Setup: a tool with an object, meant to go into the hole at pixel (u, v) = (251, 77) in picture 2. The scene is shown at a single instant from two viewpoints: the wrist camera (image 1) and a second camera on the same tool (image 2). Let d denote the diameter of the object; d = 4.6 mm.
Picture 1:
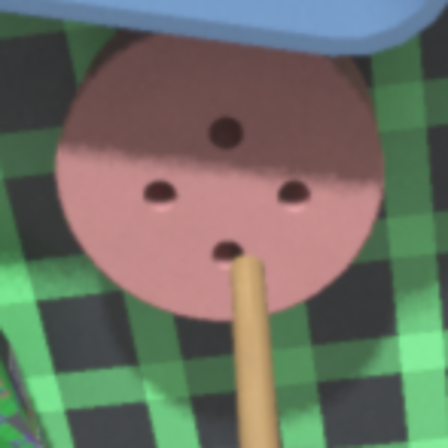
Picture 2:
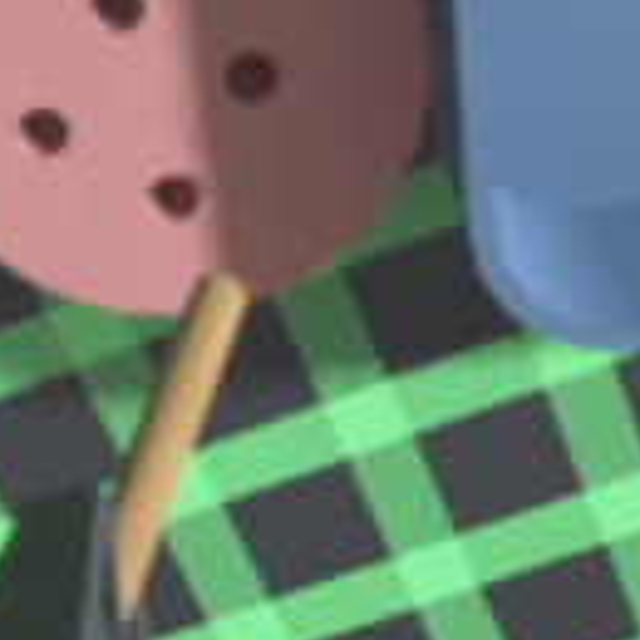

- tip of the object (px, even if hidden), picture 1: (246, 264)
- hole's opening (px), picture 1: (226, 133)
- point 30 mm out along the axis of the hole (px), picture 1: (218, 216)
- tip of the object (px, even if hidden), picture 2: (220, 290)
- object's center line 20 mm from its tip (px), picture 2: (159, 447)
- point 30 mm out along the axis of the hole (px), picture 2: (275, 219)
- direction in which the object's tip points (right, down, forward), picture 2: [0.28, -0.60, 0.75]
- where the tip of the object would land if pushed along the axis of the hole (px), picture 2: (202, 127)
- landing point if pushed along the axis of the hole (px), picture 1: (251, 168)
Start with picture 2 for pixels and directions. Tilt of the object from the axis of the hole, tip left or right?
right
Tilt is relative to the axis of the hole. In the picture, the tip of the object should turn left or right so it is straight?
left
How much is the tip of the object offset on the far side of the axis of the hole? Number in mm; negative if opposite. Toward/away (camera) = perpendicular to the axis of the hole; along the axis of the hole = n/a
4.5
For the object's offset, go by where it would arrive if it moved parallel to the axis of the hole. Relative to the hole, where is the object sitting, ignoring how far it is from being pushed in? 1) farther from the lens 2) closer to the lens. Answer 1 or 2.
1
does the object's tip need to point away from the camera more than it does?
yes
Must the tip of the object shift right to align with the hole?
yes
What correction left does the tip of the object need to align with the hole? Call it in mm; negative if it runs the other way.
-5.3
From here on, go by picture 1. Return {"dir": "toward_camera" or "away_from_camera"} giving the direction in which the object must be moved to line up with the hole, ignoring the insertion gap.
{"dir": "toward_camera"}
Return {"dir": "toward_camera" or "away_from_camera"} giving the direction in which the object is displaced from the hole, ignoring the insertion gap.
{"dir": "away_from_camera"}
